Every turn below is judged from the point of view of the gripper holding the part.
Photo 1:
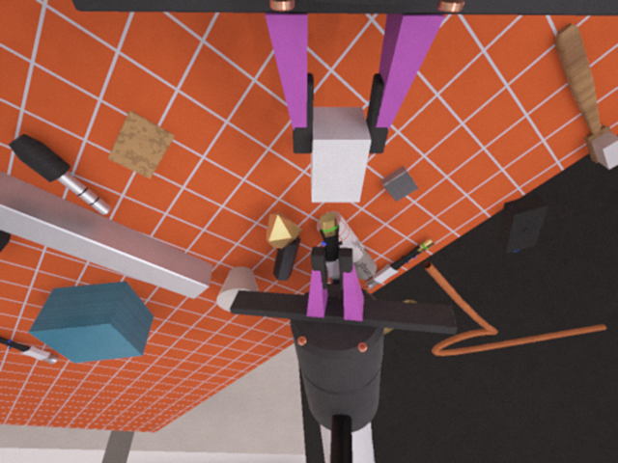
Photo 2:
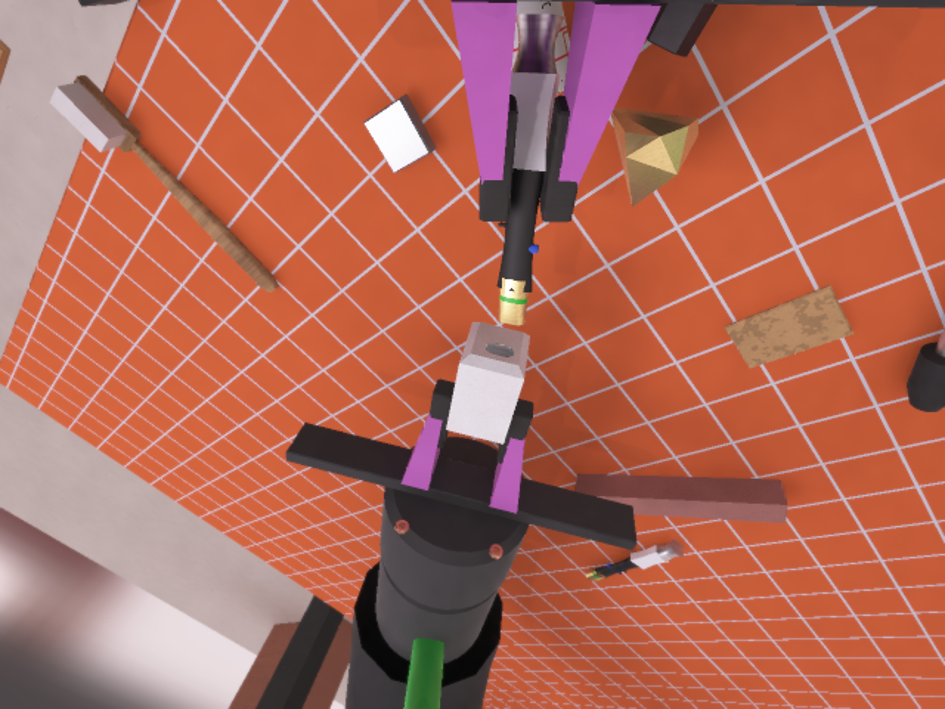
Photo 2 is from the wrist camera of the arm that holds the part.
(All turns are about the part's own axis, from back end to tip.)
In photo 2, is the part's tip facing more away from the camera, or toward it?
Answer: away
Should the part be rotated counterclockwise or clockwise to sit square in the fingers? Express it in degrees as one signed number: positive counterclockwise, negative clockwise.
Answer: +23
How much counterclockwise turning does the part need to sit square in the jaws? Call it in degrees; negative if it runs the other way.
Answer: +23
